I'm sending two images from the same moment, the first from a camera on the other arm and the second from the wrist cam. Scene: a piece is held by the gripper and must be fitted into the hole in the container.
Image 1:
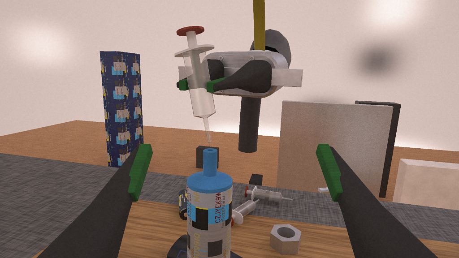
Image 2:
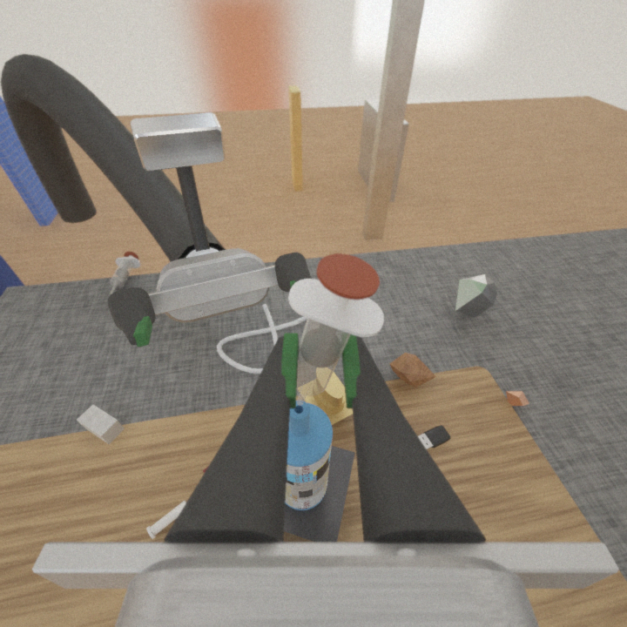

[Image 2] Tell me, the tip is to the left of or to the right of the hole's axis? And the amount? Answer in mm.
0.6 mm right
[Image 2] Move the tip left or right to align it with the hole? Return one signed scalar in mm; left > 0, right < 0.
0.6
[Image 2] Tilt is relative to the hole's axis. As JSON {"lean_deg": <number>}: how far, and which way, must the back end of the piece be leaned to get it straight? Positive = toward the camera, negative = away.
{"lean_deg": -2}
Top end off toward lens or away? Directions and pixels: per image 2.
toward
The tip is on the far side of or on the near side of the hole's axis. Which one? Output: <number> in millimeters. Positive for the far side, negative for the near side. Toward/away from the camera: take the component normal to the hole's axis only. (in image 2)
0.2
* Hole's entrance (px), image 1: (210, 150)
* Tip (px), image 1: (209, 142)
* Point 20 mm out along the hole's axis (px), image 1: (210, 125)
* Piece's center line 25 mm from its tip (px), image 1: (204, 111)
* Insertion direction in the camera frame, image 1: [-0.03, 0.98, 0.21]
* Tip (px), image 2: (299, 402)
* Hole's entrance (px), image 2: (298, 409)
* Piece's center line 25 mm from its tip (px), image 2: (309, 376)
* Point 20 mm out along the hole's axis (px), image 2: (297, 389)
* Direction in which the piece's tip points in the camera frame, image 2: [-0.21, 0.67, 0.71]
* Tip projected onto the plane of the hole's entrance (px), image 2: (300, 409)
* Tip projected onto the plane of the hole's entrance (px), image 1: (209, 150)
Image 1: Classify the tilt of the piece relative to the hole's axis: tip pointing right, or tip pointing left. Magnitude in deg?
10° right
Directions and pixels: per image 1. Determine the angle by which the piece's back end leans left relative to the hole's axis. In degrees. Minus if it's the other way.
10
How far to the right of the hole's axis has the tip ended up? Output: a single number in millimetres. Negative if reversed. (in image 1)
-0.7
